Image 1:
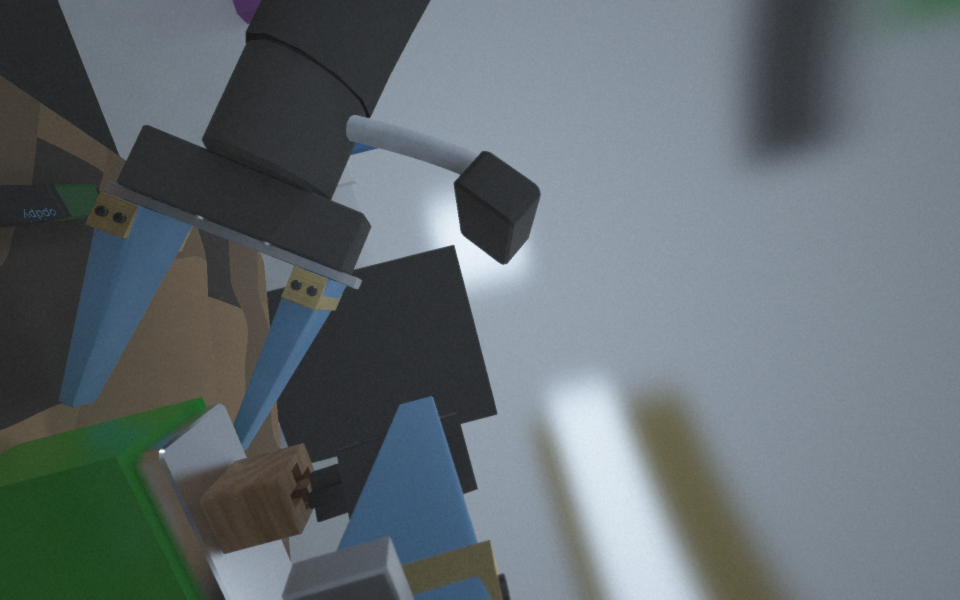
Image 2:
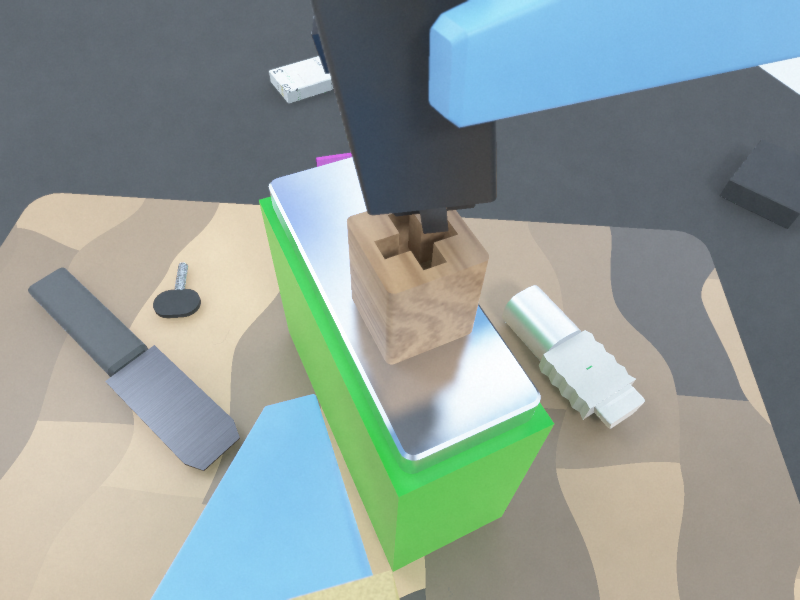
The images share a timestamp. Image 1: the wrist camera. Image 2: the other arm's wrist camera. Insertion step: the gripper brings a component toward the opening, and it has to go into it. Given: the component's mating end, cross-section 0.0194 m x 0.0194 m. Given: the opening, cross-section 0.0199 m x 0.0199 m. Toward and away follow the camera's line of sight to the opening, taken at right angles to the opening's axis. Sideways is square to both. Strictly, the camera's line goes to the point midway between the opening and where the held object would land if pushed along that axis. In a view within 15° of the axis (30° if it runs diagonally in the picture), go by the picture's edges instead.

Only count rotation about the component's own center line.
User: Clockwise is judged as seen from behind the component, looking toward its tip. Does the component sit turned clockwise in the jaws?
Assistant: Yes
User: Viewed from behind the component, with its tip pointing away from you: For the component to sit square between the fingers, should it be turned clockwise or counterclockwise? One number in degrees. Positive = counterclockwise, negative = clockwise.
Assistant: +31
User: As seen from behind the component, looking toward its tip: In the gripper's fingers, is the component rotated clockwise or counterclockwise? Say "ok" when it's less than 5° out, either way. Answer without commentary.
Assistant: Clockwise
